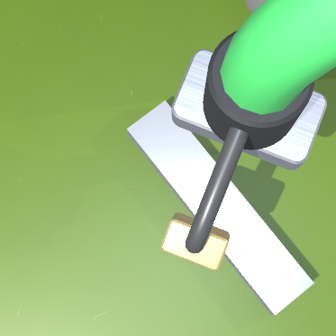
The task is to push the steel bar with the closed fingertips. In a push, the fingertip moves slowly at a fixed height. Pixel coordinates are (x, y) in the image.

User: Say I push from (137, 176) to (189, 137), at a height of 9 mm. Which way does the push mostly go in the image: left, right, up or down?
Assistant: right

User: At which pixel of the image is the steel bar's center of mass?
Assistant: (217, 206)

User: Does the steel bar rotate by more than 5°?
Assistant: Yes.
